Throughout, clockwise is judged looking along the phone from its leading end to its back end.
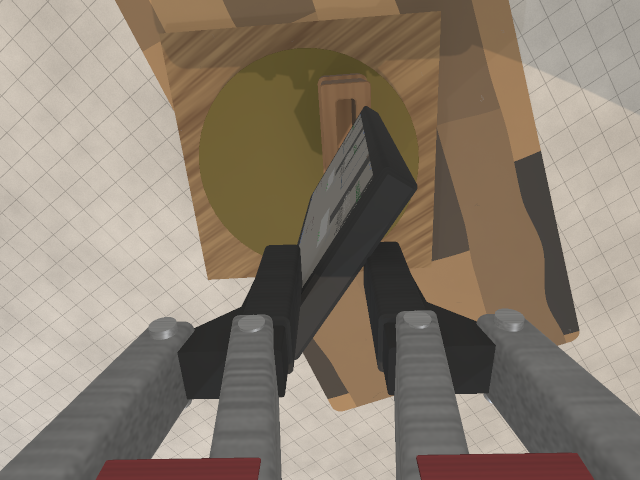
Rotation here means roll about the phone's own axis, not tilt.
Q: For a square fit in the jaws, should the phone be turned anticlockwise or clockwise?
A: Clockwise
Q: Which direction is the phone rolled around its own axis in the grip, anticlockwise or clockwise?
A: Anticlockwise
